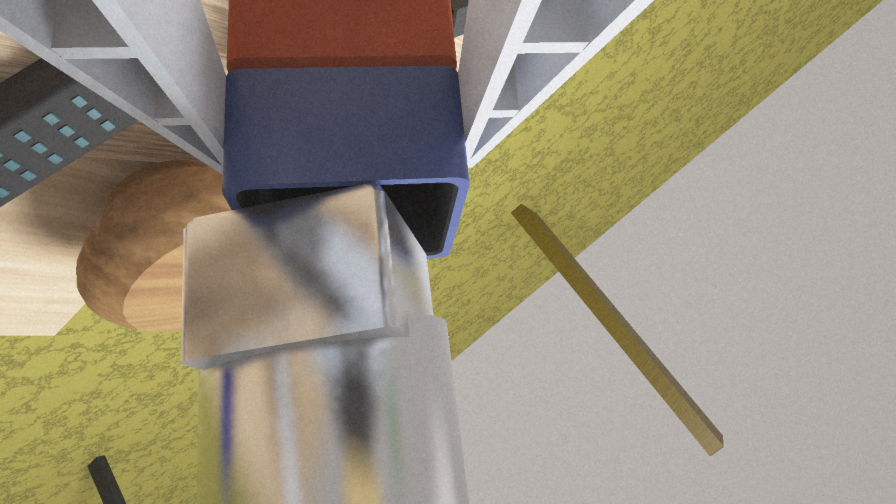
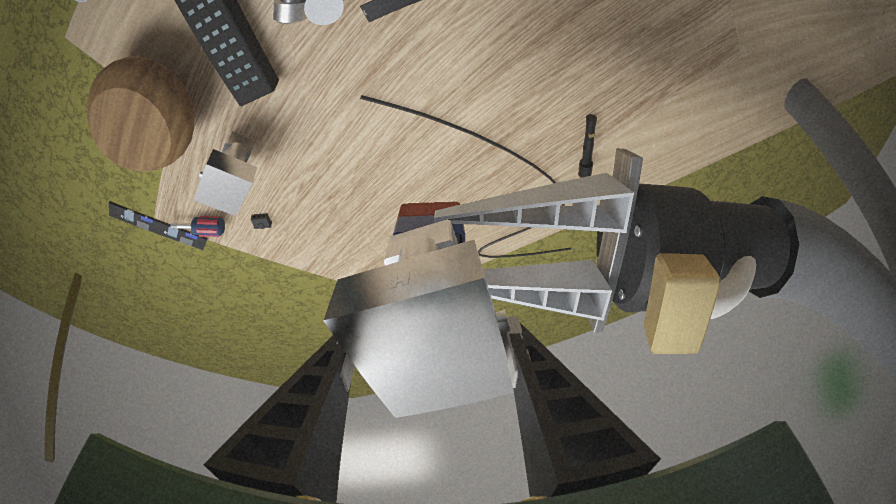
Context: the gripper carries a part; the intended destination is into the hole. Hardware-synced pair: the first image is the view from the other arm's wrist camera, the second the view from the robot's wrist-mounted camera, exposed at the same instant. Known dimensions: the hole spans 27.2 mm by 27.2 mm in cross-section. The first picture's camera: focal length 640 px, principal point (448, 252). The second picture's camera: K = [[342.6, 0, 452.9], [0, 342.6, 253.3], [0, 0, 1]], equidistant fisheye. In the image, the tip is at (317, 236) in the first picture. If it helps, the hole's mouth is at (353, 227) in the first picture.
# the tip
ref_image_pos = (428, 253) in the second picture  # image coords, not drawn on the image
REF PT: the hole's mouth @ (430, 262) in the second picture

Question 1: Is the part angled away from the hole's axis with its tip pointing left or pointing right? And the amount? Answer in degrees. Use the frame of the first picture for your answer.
Left, 2°
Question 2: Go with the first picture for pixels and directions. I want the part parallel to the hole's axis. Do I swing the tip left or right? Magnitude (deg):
Right, 2°
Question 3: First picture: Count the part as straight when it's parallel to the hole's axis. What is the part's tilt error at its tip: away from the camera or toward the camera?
The tip is off by 2° away from the camera.
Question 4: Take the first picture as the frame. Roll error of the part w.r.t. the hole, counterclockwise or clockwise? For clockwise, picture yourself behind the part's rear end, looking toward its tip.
Counterclockwise
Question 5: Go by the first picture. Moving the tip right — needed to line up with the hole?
Yes
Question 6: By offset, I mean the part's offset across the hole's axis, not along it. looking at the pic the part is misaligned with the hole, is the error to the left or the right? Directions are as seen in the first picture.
to the left
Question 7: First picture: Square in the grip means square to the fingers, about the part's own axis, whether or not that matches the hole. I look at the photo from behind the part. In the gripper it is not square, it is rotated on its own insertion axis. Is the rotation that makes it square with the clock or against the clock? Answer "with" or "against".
with
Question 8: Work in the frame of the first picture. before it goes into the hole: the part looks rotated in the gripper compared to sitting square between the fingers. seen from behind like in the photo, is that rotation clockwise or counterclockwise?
counterclockwise
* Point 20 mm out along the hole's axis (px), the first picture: (358, 366)
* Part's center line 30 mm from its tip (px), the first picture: (329, 452)
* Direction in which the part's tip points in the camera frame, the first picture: [-0.12, -0.93, 0.35]
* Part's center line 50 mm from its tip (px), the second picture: (429, 337)
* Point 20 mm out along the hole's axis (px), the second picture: (429, 289)
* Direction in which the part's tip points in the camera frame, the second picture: [-0.07, -0.51, 0.86]
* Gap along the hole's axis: 1 mm
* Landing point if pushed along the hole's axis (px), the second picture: (428, 252)
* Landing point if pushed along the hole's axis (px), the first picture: (317, 230)
